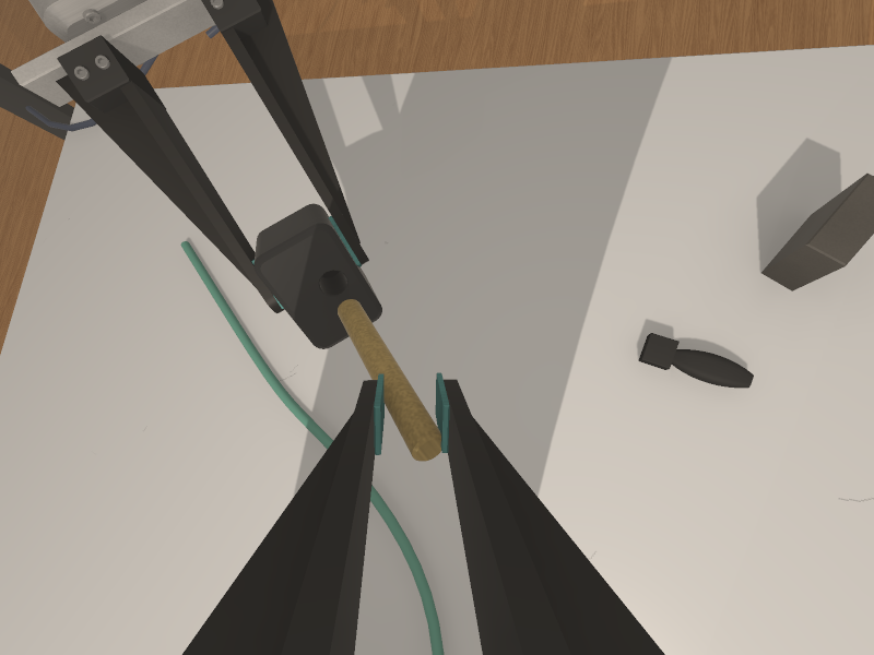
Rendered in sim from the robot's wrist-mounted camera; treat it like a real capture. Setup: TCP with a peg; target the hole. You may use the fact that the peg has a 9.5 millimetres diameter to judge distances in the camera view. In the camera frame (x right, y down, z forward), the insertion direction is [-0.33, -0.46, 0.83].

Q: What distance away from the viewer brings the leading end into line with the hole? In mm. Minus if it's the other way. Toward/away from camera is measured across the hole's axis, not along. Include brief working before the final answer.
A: Leading end at [348, 308], hole at [333, 283]
Gap along the axis ≈ 7.1 mm
Pushed straight in, it lands at [346, 301]
Its miss has a component of 20.9 px away from the viewer
Scale that way ≈ 2.32 px/mm
Offset = 20.9 / 2.32 = 9.0 mm
=> -9.0
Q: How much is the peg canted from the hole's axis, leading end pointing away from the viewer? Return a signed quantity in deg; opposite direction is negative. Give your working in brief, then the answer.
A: If it were straight, the peg would be seen about 26° from end-on
It's seen about 34° from end-on
Its rear end leans 34 - 26 = 8° away from the viewer, so its leading end points toward the viewer
=> -8
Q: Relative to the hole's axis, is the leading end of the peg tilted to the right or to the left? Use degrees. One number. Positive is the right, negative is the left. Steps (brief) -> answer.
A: Leading end at [348, 308]
50 mm back along its center line: [395, 390]
If it were straight, that would be at [375, 381]
The difference has a component of 16.7 px to the right
At about 3.41 px/mm, that's 16.7 / 3.41 = 4.9 mm
Its rear end leans asin(4.9 / 50) = 6° that way, so its leading end points to the left
=> -6
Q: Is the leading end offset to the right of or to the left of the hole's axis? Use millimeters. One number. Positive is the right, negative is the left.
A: 2.3
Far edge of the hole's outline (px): [337, 295]
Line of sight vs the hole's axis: 23 deg
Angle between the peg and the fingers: 29 deg
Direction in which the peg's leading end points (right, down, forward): [-0.44, -0.52, 0.73]
